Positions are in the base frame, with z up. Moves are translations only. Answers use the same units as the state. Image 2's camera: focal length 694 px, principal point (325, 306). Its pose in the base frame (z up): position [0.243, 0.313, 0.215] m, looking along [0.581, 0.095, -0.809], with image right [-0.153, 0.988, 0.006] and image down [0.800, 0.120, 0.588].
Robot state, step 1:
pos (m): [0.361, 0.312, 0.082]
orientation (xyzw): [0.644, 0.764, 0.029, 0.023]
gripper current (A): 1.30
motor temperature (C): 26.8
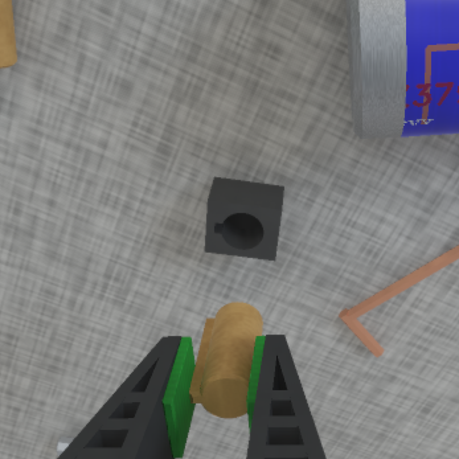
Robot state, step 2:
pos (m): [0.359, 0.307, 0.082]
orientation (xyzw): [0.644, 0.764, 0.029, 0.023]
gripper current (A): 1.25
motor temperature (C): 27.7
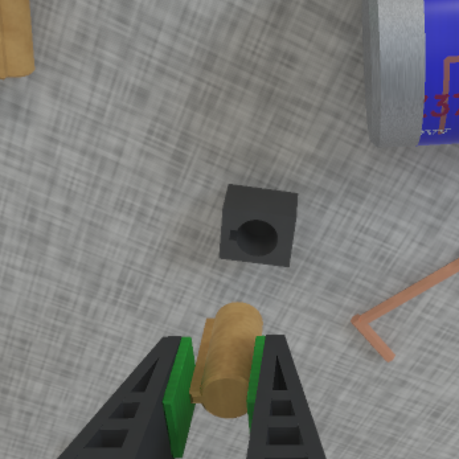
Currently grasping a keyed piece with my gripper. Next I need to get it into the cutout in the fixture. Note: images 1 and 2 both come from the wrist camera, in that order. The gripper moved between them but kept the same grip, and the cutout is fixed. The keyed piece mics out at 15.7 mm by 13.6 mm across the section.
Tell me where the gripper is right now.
[0.359, 0.307, 0.082]

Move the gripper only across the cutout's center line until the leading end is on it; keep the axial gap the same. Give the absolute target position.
[0.356, 0.309, 0.082]

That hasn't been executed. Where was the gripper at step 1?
[0.361, 0.312, 0.082]

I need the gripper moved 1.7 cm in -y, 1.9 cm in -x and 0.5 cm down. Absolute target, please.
[0.340, 0.290, 0.077]
